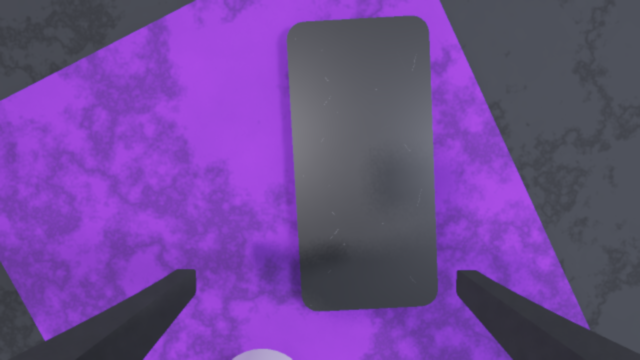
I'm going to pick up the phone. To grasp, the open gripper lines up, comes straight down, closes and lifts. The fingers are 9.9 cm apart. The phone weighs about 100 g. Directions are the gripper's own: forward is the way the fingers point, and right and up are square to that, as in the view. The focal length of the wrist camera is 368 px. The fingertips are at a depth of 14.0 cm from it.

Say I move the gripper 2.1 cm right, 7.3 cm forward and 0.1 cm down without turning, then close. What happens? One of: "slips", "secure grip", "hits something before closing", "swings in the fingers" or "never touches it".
secure grip

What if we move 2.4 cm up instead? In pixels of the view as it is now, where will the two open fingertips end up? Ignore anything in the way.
[194, 218] and [457, 219]
